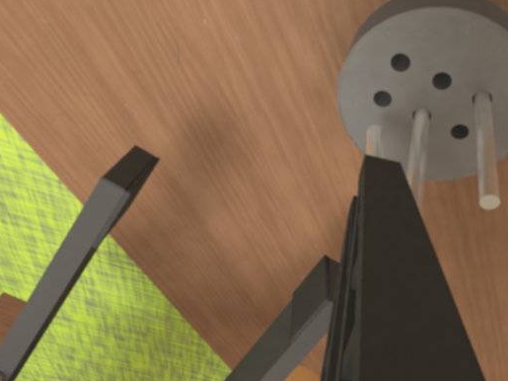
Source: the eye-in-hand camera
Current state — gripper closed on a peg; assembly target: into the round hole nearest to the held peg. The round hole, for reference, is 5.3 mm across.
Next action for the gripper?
Swing the peg's back end 5 deg left and 12 deg farther from the camera, pivoting on its tip. Move the peg 0.7 mm closer to the camera. Then push it straight in.
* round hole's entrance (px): (382, 99)
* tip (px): (375, 132)
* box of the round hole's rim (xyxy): [373, 90, 391, 107]
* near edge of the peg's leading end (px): (376, 125)
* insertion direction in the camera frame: [0.13, -0.68, 0.72]
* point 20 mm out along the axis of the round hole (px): (373, 141)
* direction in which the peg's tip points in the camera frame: [0.00, -0.54, 0.84]
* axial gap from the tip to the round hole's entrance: 15.5 mm
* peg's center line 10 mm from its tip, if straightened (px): (370, 156)
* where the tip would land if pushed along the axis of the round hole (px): (382, 101)
